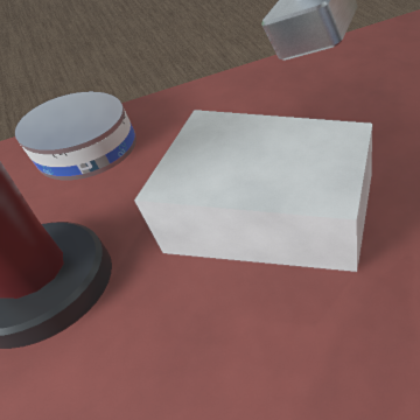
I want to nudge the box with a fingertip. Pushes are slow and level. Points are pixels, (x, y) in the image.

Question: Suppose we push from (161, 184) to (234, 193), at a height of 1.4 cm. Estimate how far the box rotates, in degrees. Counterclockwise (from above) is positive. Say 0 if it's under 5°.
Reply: 0
